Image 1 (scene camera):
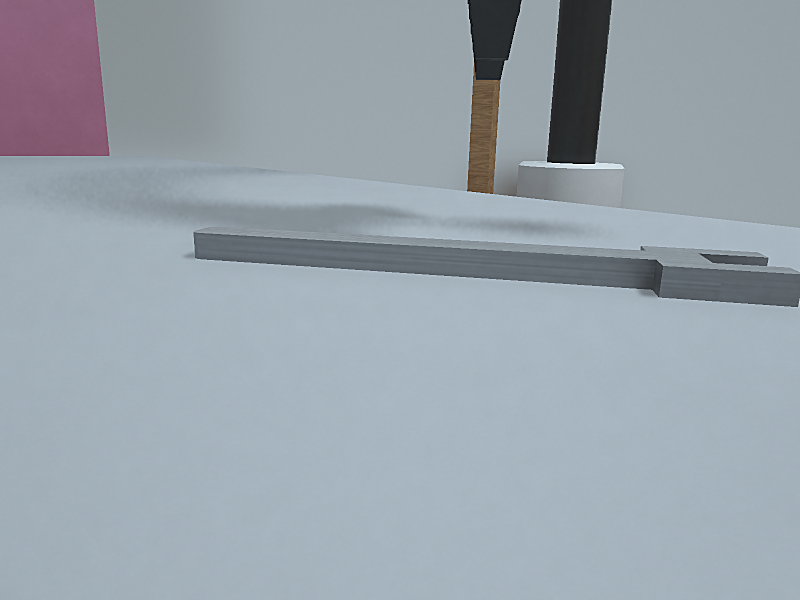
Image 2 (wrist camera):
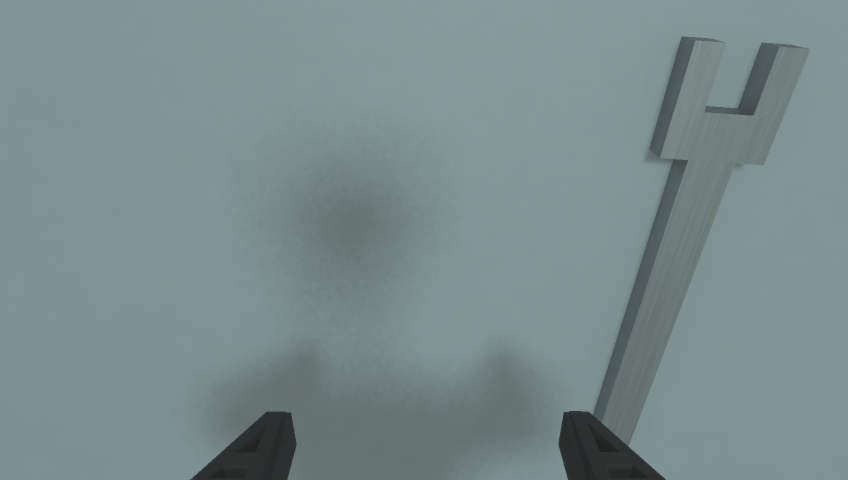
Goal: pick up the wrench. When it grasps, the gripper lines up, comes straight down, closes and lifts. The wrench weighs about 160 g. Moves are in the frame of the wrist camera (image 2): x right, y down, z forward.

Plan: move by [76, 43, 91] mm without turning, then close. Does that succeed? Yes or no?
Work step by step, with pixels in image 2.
Open fingertips: [536, 451] and [688, 451]
Their height above the table: 3 mm
Way in: clear.
The fingers overlap it by 5 mm from their tips.
Width at the pads: 13 mm
Once gripped, the pads press on it head-on.
Weight: about 160 g
Center of mass: [662, 280], 85 mm horizontally from the middle of where it's gripped
The pads can hold that.
Answer: Yes

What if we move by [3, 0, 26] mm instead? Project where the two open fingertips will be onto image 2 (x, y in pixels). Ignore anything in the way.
[329, 394] and [548, 394]

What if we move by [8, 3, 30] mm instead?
[346, 399] and [559, 399]

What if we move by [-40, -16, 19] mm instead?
[165, 344] and [395, 343]

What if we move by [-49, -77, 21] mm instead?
[134, 117] and [360, 116]

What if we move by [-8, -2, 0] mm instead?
[259, 418] and [525, 418]

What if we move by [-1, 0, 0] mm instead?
[291, 428] and [558, 427]
